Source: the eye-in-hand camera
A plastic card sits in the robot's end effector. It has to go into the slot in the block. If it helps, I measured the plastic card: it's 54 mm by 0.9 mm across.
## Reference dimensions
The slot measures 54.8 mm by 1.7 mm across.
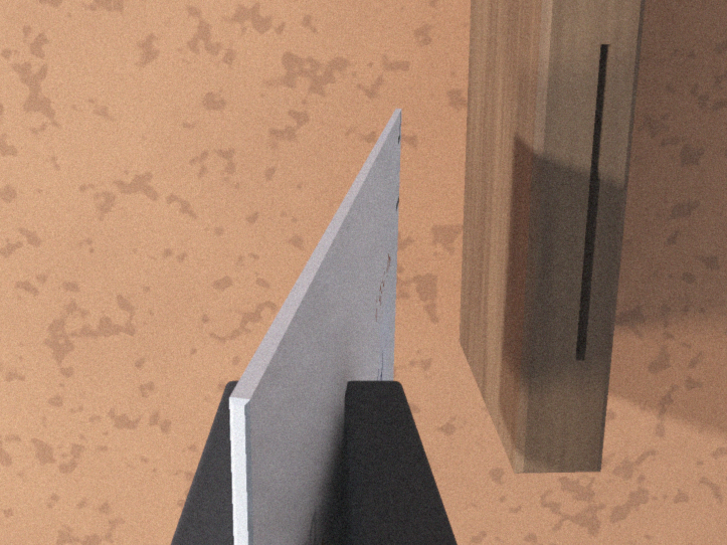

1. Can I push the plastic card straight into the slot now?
No. Swing the plastic card's tail end 11° to the right, pivoting on its tip. Shift the plastic card 33.0 mm to the right and 9.3 mm toward the top of the picture. Then guide it straight in.

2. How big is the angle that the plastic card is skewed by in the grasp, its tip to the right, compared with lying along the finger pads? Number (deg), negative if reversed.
11
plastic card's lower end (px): (394, 270)
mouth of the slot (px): (592, 211)
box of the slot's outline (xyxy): [575, 48, 611, 357]
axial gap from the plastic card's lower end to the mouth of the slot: 2.9 mm
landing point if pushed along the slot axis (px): (392, 264)
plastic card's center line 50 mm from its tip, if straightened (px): (449, 460)
